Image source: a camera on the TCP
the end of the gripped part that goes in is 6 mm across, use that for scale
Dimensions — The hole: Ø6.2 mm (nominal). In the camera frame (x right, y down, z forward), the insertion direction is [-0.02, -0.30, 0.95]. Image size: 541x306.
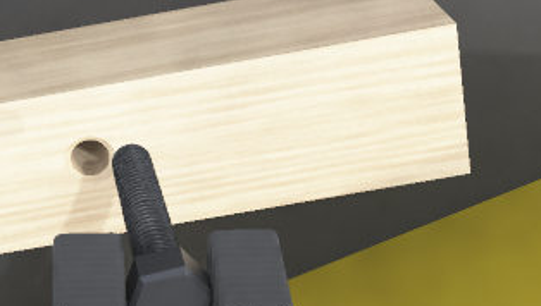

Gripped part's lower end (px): [131, 161]
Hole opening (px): [90, 160]
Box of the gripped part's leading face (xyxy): [111, 143, 150, 179]
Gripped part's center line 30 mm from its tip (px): [159, 264]
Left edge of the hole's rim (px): [70, 161]
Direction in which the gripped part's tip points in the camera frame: [-0.09, -0.31, 0.95]
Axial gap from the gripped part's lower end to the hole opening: 11.9 mm
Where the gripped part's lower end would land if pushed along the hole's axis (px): [128, 129]
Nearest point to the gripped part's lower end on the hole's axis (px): [90, 194]
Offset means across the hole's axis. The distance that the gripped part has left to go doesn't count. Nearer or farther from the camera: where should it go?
farther
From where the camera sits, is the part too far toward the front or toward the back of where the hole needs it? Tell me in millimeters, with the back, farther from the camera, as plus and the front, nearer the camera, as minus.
-5.0 mm
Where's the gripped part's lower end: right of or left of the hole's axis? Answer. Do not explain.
Right
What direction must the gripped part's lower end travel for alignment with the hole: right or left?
Left
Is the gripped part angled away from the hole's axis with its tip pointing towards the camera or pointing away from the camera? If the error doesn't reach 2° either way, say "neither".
neither
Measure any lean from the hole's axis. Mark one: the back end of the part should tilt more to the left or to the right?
left
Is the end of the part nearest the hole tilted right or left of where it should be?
left
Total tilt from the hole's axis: 4°
